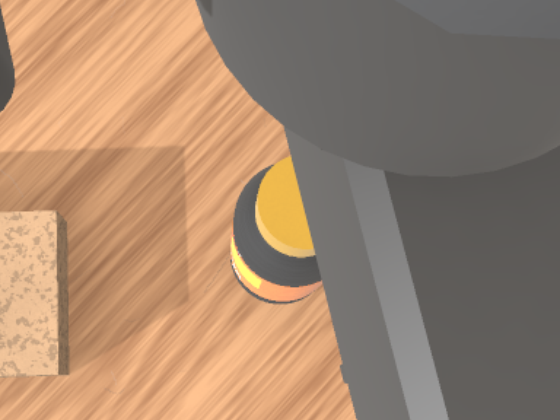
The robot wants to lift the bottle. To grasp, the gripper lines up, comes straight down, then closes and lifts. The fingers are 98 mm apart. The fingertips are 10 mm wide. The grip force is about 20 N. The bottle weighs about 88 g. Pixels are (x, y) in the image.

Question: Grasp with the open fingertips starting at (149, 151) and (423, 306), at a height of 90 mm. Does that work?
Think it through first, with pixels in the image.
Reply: Way in: clear.
The fingers overlap it by 23 mm from their tips.
Width at the pads: 30 mm
Once gripped, the pads press on it about 25° from head-on.
Weight: about 88 g
Center of mass: (289, 235), 6 mm horizontally from the middle of where it's gripped
The pads can hold that.
Answer: Yes.
